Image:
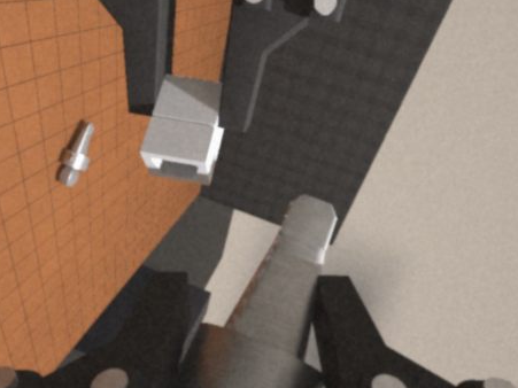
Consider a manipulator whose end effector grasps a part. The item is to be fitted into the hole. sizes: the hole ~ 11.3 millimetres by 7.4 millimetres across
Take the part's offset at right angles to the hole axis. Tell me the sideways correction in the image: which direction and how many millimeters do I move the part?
Left, 34.5 mm
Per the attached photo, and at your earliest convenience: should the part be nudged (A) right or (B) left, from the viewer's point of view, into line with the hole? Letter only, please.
B
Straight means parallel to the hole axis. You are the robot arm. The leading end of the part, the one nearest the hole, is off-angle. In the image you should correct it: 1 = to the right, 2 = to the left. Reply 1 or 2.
2
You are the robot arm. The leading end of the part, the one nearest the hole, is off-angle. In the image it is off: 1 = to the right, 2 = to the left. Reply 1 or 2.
1
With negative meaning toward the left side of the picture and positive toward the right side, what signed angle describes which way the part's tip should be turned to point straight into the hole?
-13°
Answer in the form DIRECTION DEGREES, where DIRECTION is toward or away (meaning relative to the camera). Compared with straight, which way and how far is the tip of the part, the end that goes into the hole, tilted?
away 4
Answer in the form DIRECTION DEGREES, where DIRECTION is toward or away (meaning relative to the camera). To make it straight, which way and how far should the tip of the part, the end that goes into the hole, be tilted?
toward 4
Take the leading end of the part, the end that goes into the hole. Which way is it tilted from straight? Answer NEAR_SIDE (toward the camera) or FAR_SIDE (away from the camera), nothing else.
FAR_SIDE
